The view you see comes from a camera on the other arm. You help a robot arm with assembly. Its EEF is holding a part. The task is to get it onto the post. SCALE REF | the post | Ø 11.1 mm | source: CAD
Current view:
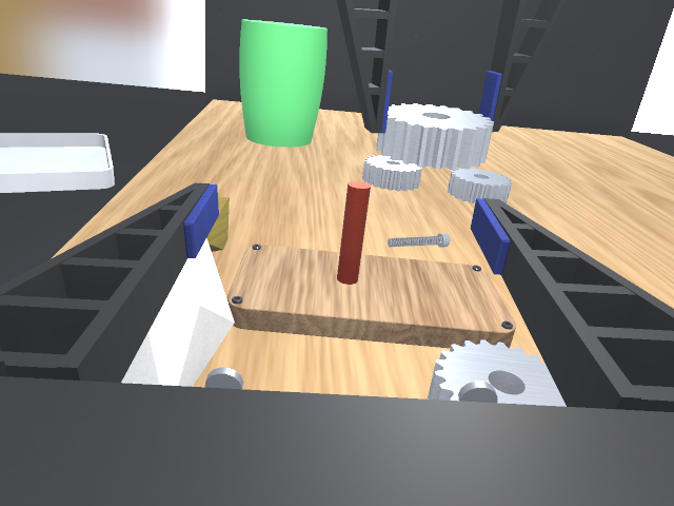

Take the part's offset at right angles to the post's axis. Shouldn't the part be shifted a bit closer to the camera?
Yes
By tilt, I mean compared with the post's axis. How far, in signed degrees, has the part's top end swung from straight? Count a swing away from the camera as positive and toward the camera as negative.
-2°
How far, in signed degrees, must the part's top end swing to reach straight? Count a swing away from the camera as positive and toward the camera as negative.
+2°
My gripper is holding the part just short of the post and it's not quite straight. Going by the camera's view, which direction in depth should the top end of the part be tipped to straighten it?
Away from the camera
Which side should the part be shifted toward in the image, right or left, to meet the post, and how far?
Left, 31.3 mm
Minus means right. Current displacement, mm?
-31.3 mm
